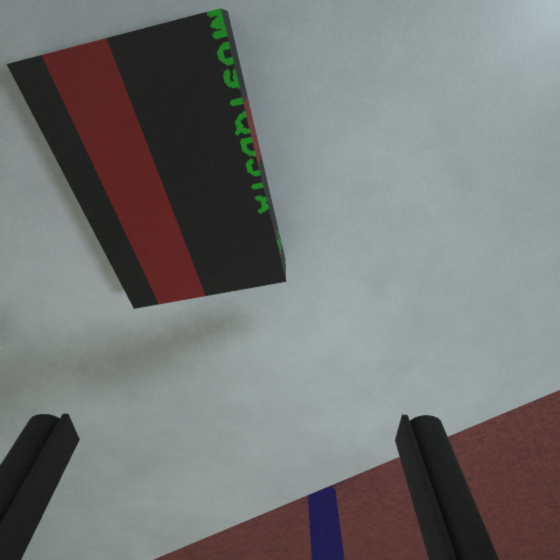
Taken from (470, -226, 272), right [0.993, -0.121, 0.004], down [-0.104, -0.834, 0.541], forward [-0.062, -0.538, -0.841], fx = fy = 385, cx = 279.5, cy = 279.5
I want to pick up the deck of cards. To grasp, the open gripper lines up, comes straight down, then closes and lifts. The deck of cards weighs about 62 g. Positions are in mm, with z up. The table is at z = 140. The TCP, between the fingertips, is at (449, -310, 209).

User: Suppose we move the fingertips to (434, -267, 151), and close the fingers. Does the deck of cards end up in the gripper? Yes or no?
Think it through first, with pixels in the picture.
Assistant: Open fingertips: (54, 194) and (309, 196)
Their height above the table: 11 mm
Way in: clear.
The fingers overlap it by 5 mm from their tips.
Width at the pads: 61 mm
Once gripped, the pads press on it about 10° from head-on.
Weight: about 62 g
Center of mass: (174, 181), 4 mm horizontally from the middle of where it's gripped
The pads can hold that.
Answer: Yes

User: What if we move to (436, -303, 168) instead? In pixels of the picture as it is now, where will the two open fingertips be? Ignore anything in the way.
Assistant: (82, 312) and (327, 314)

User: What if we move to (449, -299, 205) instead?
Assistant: (64, 388) and (396, 389)

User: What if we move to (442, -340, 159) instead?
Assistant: (141, 371) and (344, 371)

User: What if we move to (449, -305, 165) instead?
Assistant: (125, 308) and (365, 309)

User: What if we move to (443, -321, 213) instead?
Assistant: (60, 470) and (375, 471)

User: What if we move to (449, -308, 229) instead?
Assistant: (26, 503) and (420, 503)

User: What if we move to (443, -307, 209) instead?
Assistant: (45, 421) and (371, 422)

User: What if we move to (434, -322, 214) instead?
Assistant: (29, 478) and (344, 479)
